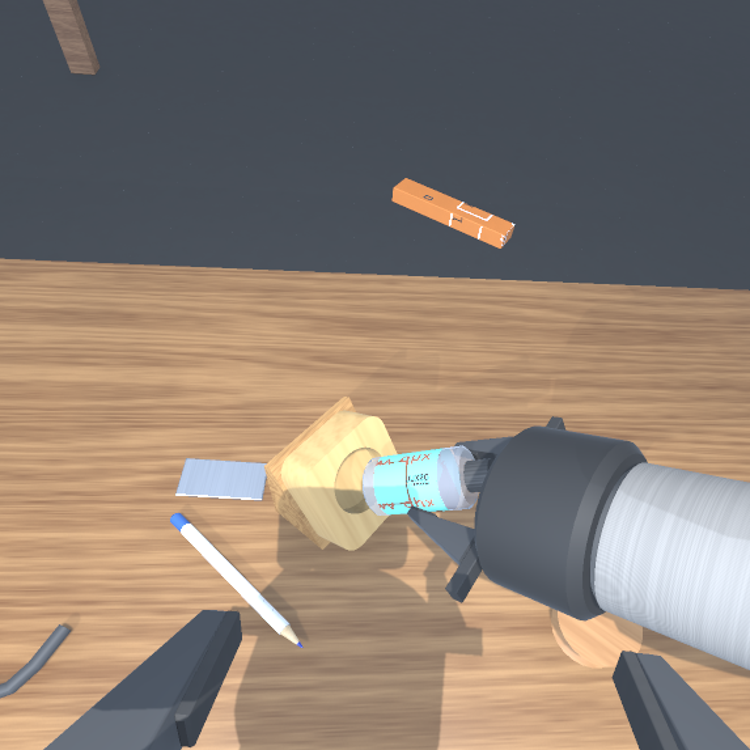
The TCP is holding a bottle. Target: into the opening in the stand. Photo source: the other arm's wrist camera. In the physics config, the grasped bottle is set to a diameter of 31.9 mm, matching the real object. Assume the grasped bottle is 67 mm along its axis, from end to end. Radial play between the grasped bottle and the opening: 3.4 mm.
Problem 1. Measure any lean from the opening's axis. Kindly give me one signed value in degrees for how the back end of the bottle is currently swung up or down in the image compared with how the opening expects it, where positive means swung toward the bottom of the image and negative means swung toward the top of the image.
-21°
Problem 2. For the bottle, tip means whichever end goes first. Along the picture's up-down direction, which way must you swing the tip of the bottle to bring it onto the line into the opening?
Upward
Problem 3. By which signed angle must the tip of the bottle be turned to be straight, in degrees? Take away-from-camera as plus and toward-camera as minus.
+11°
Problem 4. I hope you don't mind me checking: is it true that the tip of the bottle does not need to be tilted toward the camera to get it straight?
Yes
